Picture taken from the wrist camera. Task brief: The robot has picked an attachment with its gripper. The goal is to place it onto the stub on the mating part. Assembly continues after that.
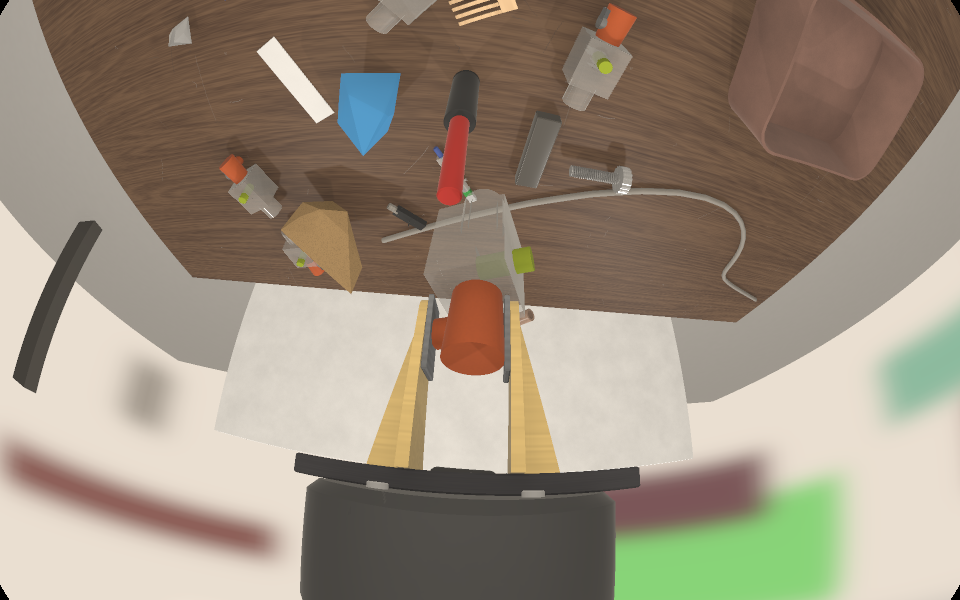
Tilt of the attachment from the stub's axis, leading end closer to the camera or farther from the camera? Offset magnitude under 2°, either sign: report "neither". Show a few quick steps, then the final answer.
Leading end at (484, 205)
50 mm back along its center line: (477, 289)
If it were straight, that would be at (480, 305)
The difference has a component of 13.3 px closer to the camera
At about 1.48 px/mm, that's 13.3 / 1.48 = 9.0 mm
Its rear end leans asin(9.0 / 50) = 10° that way, so its leading end points farther from the camera
=> Farther
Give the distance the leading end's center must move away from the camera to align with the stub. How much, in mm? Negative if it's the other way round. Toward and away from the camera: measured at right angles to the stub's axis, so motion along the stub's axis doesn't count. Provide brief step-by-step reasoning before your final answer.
Leading end at (484, 205), stub at (449, 197)
Gap along the axis ≈ 1.7 mm
Pushed straight on, it lands at (484, 202)
Its miss has a component of 2.7 px farther from the camera
Scale that way ≈ 1.63 px/mm
Offset = 2.7 / 1.63 = 1.7 mm
=> -1.7
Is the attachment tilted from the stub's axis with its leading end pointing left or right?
Right
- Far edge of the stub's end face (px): (448, 205)
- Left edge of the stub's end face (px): (438, 196)
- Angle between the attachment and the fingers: 10°
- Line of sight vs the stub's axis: 44°
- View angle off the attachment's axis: 34°
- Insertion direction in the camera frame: [0.03, -0.87, 0.50]
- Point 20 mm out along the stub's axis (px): (444, 231)
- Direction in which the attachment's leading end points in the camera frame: [0.05, -0.76, 0.65]
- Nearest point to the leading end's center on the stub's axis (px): (448, 200)
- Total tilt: 11°
